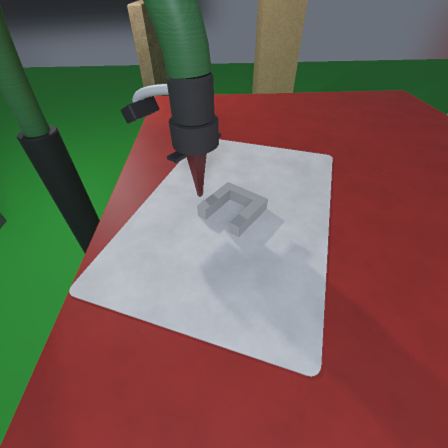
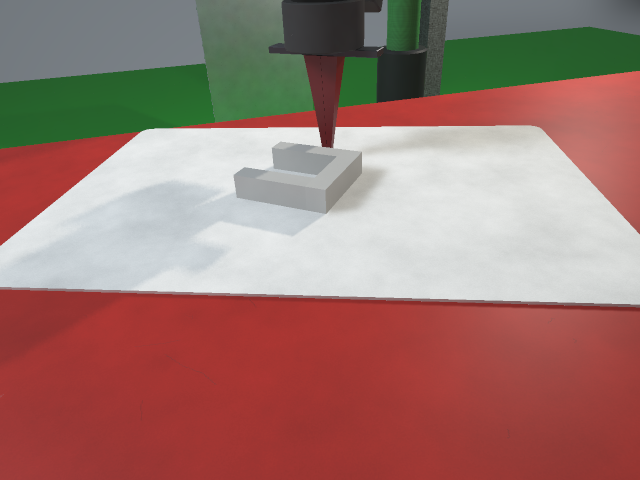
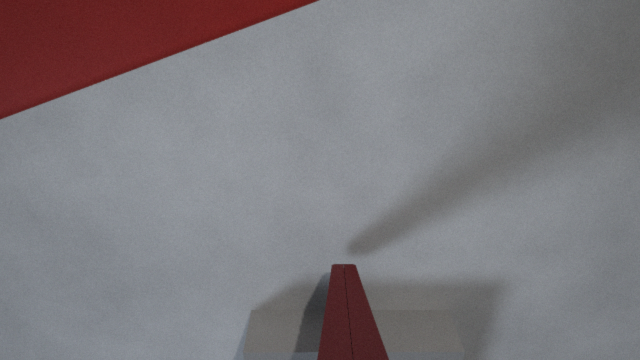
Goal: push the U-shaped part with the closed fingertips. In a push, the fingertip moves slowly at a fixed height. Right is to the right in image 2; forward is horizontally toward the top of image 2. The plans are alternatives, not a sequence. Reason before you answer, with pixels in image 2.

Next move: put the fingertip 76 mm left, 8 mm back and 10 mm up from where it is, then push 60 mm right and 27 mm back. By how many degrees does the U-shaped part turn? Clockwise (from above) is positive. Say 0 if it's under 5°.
Center of mass: [308, 175]
Path: [251, 147] to [310, 155]
Looking along the push, its line passes 31 mm left of the center of mass.
Pushing on the left turns it clockwise.
Answer: 21

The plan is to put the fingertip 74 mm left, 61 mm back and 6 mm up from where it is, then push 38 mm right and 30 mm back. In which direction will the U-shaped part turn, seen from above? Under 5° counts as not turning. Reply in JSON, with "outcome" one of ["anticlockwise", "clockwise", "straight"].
Center of mass: [308, 175]
Path: [246, 173] to [286, 186]
Looking along the push, its line passes 29 mm right of the center of mass.
Pushing on the right turns it counterclockwise.
Answer: {"outcome": "anticlockwise"}

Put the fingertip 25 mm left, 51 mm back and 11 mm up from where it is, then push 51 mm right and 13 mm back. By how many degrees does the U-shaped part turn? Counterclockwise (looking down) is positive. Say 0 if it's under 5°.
Center of mass: [308, 175]
Path: [301, 161] to [358, 165]
Looking along the push, its line passes 14 mm left of the center of mass.
Pushing on the left turns it clockwise.
Answer: -11

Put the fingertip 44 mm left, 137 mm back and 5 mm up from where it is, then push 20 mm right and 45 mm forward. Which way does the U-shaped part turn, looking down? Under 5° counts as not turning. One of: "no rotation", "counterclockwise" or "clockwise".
Center of mass: [308, 175]
Path: [272, 213] to [301, 186]
Looking along the push, its line passes 4 mm right of the center of mass.
That leaves almost no lever to turn it.
Answer: no rotation
